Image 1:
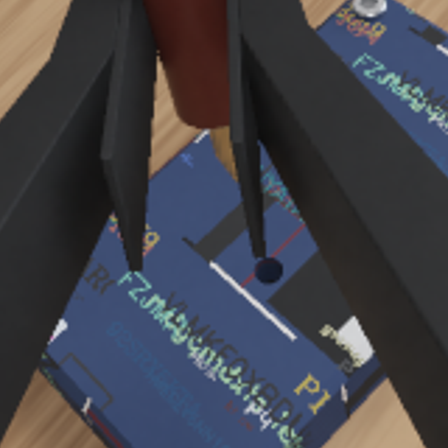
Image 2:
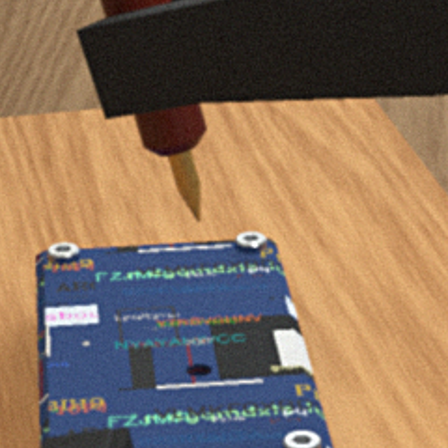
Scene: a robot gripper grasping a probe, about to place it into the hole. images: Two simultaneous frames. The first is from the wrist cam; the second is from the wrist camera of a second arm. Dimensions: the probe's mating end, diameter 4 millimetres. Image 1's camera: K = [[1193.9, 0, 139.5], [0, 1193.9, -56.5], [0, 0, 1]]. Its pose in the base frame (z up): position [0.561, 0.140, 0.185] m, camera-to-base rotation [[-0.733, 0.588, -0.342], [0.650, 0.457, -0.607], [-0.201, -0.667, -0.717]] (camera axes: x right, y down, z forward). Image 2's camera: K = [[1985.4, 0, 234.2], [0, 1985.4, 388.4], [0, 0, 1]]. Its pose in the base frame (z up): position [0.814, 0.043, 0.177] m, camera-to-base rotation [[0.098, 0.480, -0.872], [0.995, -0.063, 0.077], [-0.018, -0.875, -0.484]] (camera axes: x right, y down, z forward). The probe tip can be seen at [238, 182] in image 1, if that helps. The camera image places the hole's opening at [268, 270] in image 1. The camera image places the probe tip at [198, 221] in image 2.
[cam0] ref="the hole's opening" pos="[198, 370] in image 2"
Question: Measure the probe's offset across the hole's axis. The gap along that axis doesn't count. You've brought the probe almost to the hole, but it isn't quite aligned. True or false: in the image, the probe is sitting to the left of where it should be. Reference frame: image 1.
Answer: True
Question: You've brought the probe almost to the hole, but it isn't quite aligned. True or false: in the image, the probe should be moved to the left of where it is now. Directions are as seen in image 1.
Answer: False
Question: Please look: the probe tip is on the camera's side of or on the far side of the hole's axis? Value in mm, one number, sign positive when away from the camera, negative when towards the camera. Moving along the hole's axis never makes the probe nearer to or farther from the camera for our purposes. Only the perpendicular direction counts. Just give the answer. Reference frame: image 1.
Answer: -1.4
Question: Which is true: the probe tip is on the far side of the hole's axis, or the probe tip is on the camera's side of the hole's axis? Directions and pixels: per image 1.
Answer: camera's side
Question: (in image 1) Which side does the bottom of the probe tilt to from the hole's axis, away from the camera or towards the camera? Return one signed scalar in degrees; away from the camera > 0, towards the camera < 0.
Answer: -15
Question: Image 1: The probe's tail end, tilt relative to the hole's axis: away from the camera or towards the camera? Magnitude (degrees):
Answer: 15° away
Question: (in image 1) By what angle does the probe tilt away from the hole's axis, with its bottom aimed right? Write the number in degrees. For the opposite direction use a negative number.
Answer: 0
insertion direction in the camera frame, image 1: [0.20, 0.67, 0.72]
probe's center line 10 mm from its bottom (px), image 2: [182, 164]
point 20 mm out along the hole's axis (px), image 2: [195, 265]
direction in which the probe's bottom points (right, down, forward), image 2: [0.26, 0.89, 0.37]
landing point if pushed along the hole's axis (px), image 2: [203, 374]
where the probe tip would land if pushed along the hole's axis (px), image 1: [264, 279]
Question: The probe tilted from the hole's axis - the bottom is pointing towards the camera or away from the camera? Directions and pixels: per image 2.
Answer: towards
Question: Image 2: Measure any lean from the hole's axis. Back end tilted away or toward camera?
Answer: away
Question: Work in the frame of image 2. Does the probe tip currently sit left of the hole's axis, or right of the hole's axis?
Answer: right
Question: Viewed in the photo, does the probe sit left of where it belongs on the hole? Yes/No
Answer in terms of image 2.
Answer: No
